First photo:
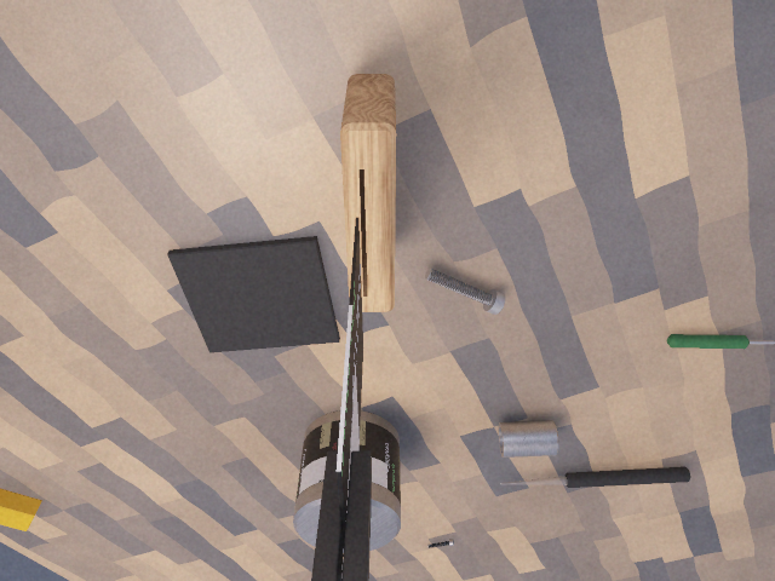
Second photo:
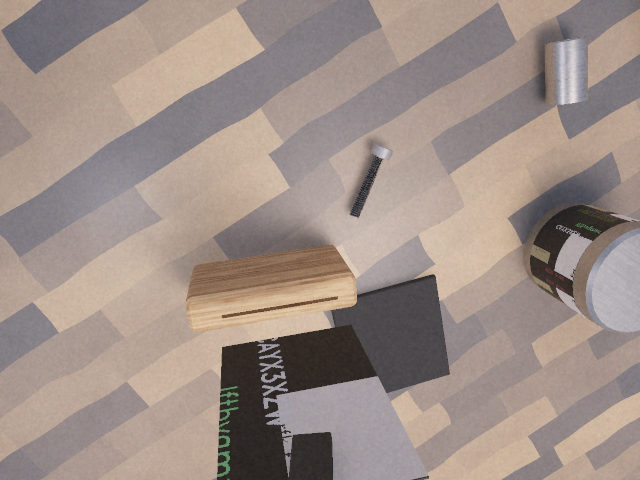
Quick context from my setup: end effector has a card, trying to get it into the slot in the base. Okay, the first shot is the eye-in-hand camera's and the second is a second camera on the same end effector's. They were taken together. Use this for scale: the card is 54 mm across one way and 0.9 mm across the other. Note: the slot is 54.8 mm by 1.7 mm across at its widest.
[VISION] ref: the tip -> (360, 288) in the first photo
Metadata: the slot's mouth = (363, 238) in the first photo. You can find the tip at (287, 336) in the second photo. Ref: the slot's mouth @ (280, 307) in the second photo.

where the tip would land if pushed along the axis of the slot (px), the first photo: (362, 238)
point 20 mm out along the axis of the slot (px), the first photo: (361, 272)
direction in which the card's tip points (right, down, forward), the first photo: [0.00, -0.63, 0.77]
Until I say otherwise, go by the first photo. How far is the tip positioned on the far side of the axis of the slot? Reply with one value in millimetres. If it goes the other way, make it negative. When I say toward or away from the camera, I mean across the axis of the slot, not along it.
0
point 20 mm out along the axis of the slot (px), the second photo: (285, 326)
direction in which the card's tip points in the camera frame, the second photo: [-0.17, -0.29, 0.94]
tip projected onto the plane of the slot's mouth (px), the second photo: (281, 307)
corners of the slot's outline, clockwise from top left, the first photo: (359, 170), (364, 170), (367, 295), (363, 295)
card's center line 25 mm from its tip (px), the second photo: (295, 368)
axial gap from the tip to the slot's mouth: 28 mm
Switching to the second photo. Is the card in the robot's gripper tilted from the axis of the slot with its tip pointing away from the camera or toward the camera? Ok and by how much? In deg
0°
